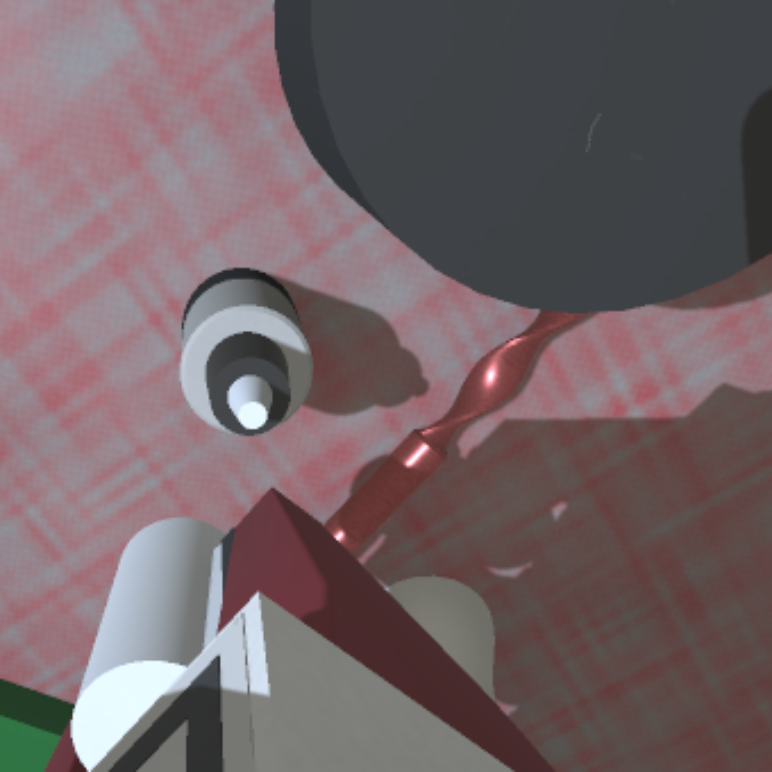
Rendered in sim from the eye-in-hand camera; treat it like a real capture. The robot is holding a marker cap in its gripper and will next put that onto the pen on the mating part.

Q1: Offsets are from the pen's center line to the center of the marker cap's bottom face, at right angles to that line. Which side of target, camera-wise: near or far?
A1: Far.

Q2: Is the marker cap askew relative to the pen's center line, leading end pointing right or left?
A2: right

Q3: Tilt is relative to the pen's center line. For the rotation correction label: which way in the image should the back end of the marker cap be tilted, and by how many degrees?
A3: Right, 3°

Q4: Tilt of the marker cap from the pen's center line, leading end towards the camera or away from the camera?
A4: away
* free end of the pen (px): (252, 415)
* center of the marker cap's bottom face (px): (182, 575)
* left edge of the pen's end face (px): (238, 416)
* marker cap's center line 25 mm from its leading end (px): (163, 690)
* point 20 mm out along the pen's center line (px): (262, 479)
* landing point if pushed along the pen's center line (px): (183, 540)
